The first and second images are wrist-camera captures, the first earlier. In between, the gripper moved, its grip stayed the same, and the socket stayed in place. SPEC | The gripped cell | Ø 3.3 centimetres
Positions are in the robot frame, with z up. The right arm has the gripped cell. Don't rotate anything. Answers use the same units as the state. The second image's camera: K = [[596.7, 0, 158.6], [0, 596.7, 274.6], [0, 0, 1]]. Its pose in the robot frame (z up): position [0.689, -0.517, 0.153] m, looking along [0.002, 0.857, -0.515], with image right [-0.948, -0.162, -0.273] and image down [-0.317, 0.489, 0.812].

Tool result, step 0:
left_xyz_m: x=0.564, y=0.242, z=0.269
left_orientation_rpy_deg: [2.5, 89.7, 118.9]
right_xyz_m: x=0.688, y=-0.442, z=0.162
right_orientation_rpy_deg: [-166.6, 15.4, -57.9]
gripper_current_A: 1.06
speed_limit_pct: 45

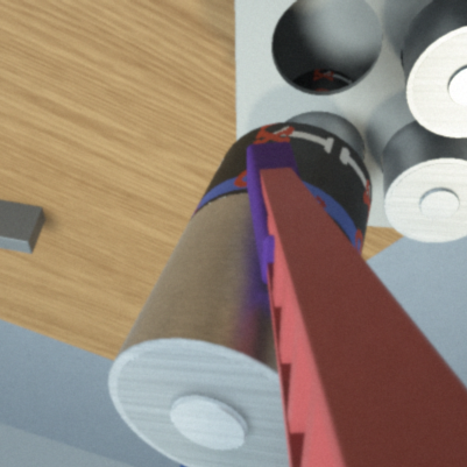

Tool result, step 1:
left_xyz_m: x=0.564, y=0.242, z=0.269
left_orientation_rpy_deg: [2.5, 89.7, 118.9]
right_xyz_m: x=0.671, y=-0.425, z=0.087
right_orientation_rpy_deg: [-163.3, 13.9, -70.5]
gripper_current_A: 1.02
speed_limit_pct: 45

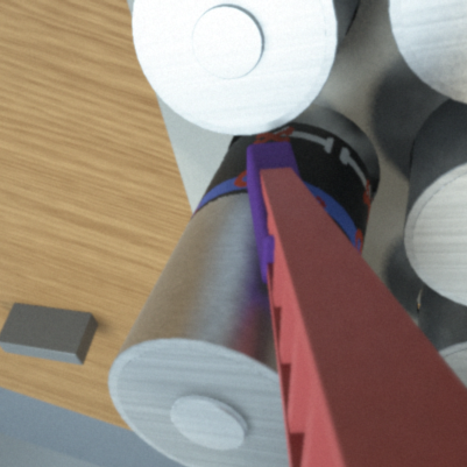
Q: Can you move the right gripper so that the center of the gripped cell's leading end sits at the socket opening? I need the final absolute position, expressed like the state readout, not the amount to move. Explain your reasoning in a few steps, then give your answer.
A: Now at x=0.671, y=-0.425, z=0.087
Move by x=-0.001, y=0.001, z=-0.007
x: 0.671 - 0.001 = 0.670
y: -0.425 + 0.001 = -0.424
z: 0.087 - 0.007 = 0.080
=> x=0.670, y=-0.424, z=0.080
